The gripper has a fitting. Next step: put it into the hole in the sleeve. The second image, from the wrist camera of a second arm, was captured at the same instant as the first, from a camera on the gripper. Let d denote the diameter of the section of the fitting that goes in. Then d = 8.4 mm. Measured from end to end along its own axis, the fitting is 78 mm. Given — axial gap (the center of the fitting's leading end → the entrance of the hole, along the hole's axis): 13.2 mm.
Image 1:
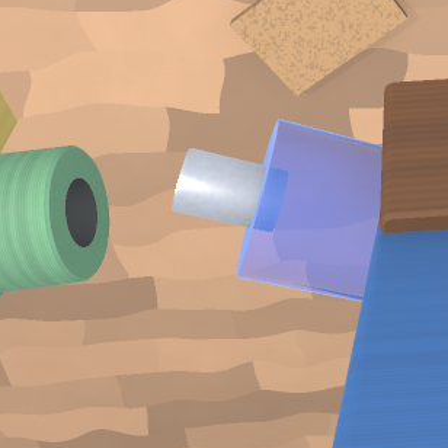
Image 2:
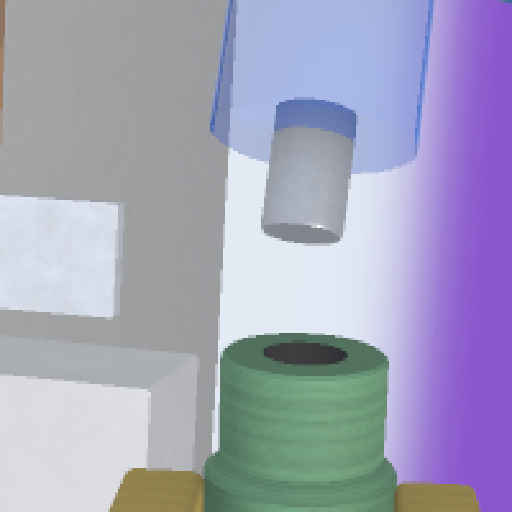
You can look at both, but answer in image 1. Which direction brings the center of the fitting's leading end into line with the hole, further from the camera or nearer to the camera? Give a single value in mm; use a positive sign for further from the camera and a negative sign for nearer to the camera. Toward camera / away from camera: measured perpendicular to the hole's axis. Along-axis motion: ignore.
+1
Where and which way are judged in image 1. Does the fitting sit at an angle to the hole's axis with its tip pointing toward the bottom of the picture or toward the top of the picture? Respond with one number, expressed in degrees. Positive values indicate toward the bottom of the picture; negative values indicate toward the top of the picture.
-21
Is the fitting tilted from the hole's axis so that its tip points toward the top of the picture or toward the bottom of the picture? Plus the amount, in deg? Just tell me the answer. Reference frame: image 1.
21° up
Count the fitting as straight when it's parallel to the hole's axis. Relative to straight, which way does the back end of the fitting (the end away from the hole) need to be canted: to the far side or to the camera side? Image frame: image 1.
Camera side
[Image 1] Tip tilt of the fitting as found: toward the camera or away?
As found, the tip is tilted 13° toward the camera.
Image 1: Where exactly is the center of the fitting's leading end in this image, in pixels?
(180, 179)
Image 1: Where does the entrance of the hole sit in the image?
(82, 212)
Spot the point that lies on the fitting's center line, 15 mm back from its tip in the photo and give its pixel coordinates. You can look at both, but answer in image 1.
(294, 205)
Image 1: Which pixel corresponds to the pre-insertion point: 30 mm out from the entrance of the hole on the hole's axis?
(314, 183)
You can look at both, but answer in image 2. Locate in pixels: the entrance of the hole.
(304, 353)
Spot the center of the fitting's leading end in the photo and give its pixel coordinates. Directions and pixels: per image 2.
(301, 234)
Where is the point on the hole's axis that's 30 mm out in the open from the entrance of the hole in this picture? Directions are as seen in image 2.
(316, 64)
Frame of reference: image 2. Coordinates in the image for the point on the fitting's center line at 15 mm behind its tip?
(319, 94)
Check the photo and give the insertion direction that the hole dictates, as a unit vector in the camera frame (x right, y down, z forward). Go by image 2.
[-0.04, 0.98, 0.19]
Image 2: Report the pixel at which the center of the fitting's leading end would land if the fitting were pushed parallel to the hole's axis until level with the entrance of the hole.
(296, 360)
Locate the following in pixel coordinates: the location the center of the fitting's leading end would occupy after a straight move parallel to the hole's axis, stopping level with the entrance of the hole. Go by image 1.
(75, 191)
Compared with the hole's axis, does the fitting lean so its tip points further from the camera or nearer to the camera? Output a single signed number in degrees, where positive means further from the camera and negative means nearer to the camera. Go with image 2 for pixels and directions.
-24
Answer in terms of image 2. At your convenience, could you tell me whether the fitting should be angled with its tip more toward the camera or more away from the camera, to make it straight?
Away
